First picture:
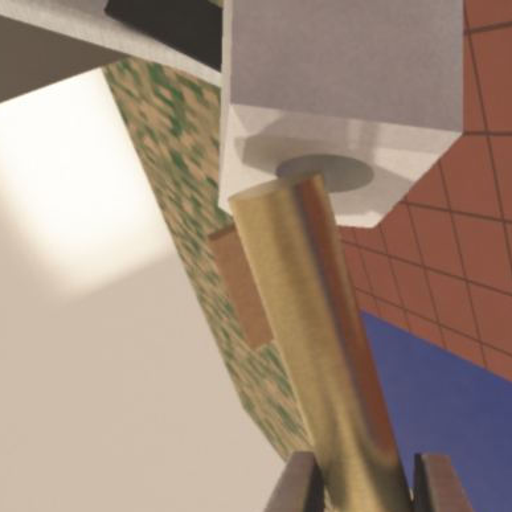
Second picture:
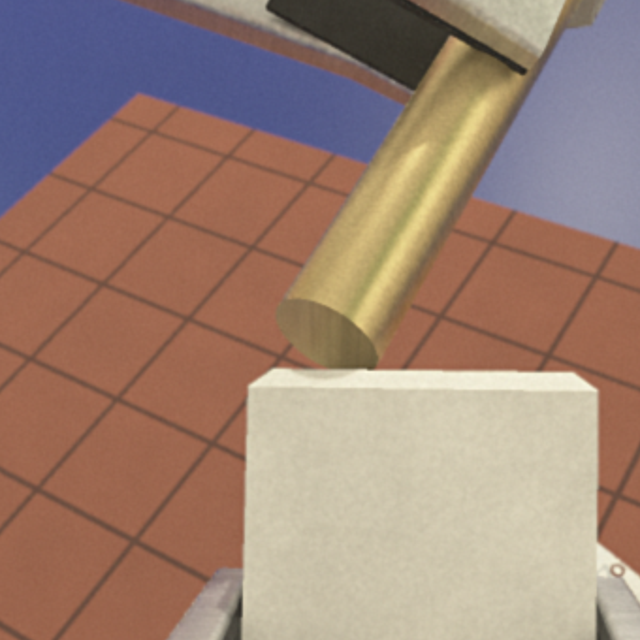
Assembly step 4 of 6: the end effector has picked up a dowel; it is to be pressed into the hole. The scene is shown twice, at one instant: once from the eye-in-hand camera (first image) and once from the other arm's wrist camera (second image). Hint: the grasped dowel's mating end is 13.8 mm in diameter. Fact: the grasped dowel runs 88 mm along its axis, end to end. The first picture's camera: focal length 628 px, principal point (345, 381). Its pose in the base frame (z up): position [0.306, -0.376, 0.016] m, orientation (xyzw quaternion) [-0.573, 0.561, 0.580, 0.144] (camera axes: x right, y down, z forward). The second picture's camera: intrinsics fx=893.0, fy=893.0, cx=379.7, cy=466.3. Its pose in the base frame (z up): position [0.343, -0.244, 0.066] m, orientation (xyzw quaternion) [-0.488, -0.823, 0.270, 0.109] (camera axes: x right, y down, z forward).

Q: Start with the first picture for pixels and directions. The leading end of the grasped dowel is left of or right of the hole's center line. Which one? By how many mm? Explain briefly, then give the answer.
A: Leading end at (274, 184), hole at (325, 175)
Gap along the axis ≈ 4.4 mm
Pushed straight in, it lands at (275, 153)
Its miss has a component of 50.1 px left
Scale that way ≈ 6.91 px/mm
Offset = 50.1 / 6.91 = 7.3 mm
Final answer: left, 7.3 mm

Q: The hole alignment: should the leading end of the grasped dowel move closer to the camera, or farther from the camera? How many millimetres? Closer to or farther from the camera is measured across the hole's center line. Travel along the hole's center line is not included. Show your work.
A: The first picture: leading end at (274, 184), hole at (325, 175)
The second picture: leading end at (326, 338), hole at (375, 385)
Let g be the gap along the axis, d the offset away from the first picture's camera, and s the offset to the right in the first picture
s ≈ -7.3 mm
In the first picture it looks 1.5 mm out along the axis: 0.93 g + 0.37 d + 0.01 s = 1.5
In the second picture it looks -6.0 mm across the axis (right is positive): 0.99 d - 0.11 s = -6.0
Solving: g = 4.4 mm, d = -6.9 mm
Final answer: farther, 6.9 mm

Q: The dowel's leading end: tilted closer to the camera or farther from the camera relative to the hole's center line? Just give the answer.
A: closer

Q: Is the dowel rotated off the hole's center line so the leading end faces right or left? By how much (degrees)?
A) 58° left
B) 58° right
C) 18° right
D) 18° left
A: D
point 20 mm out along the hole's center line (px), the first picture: (323, 306)
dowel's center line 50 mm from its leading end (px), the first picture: (364, 475)
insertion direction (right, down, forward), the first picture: [0.01, -1.00, 0.06]
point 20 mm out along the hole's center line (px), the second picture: (378, 231)
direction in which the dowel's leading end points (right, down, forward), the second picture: [-0.43, 0.81, -0.39]
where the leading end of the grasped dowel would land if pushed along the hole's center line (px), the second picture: (325, 375)

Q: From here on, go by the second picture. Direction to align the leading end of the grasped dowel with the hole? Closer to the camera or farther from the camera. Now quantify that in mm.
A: farther, 7.8 mm

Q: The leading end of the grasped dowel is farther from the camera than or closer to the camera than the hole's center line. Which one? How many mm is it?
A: closer, 7.8 mm
